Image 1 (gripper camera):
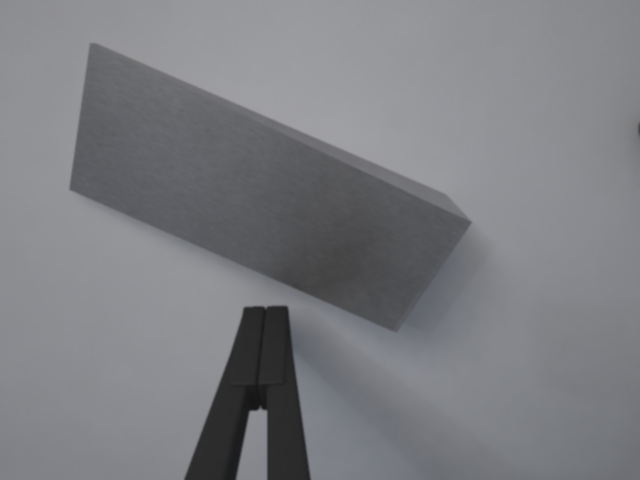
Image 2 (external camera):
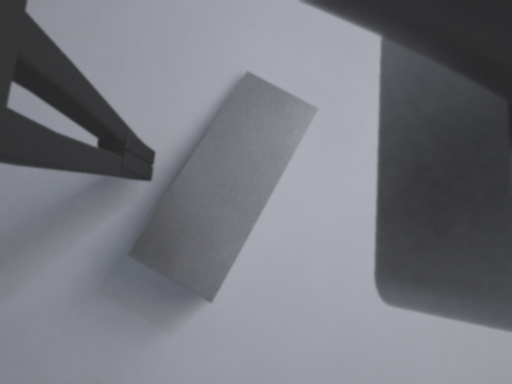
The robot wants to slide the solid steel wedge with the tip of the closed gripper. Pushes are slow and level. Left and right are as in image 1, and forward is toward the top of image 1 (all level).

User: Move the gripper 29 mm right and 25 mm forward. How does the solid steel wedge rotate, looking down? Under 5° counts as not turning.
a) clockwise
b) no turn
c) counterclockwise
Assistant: c

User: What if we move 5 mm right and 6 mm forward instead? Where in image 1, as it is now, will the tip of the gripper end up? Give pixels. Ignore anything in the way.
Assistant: (280, 306)
